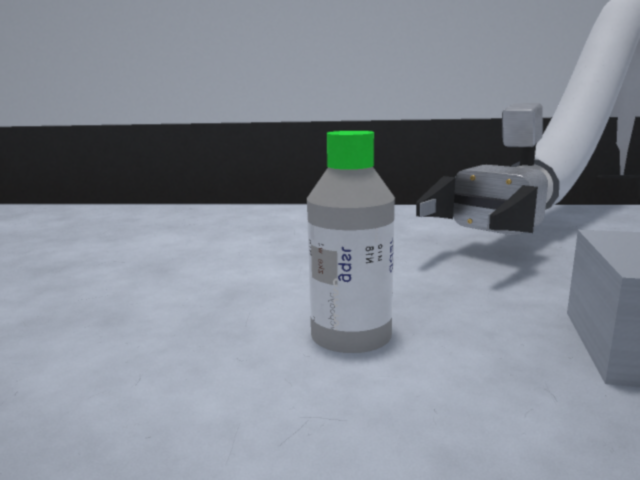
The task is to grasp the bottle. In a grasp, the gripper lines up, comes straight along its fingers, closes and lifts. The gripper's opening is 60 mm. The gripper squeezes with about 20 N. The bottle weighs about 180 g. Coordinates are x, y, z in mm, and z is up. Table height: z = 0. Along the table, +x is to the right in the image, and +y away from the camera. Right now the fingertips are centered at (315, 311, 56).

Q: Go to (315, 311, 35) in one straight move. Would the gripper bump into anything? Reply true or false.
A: false
